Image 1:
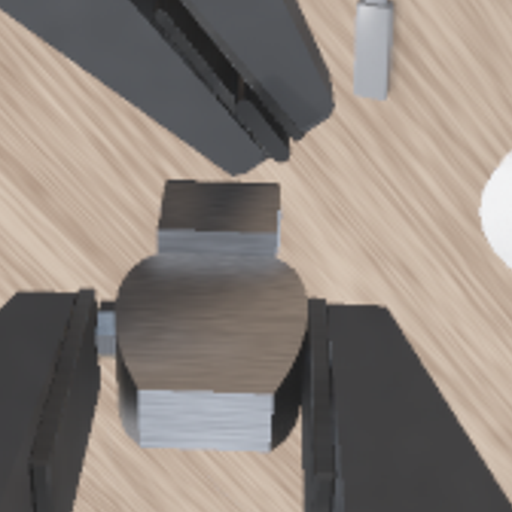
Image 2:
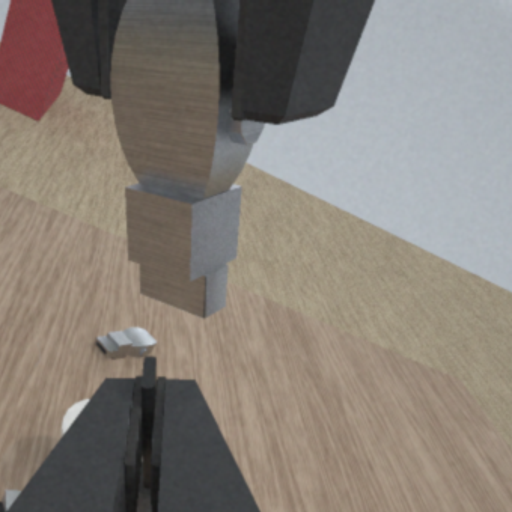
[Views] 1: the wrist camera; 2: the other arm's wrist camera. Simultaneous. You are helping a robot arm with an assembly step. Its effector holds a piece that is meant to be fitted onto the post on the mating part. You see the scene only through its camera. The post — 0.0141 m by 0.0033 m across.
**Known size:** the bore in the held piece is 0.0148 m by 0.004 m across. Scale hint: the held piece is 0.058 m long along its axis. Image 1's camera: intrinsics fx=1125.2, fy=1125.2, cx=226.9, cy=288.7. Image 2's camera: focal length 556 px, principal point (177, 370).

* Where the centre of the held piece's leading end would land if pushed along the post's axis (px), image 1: (226, 152)
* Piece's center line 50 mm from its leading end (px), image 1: (208, 383)
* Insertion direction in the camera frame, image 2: [-0.02, 0.83, 0.55]

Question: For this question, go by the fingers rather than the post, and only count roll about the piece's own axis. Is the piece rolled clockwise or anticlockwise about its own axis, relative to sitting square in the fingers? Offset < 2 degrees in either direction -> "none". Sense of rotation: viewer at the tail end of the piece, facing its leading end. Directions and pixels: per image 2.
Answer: none
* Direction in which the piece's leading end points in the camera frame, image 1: [0.03, -0.52, 0.86]
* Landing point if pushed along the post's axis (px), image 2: (180, 373)
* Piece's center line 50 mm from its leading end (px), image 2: (186, 38)

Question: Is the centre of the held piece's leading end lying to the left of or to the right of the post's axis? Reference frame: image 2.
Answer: Right

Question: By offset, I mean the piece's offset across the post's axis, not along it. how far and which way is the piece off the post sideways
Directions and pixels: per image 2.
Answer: 7.5 mm right

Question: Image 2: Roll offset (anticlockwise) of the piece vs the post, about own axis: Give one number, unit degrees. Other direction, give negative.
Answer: 51

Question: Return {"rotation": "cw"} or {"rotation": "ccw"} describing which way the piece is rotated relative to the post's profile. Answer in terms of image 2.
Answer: {"rotation": "ccw"}
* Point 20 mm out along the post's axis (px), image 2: (148, 296)
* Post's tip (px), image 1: (262, 131)
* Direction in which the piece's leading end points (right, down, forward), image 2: [-0.01, 0.83, 0.55]
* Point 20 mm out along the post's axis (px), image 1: (261, 181)
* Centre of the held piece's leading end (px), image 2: (181, 300)
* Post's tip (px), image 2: (149, 371)
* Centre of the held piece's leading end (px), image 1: (222, 202)
